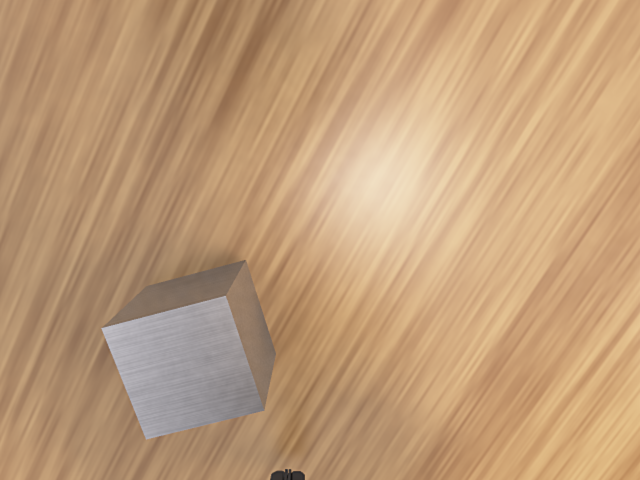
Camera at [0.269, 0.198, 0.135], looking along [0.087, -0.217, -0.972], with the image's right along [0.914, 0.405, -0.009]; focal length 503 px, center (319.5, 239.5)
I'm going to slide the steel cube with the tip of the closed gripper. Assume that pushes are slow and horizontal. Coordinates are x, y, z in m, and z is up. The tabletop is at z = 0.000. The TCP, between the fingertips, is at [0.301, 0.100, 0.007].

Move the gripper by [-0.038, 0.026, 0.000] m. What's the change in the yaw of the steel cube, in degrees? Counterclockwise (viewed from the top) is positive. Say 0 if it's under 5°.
-19

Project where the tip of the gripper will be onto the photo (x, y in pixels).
[199, 357]
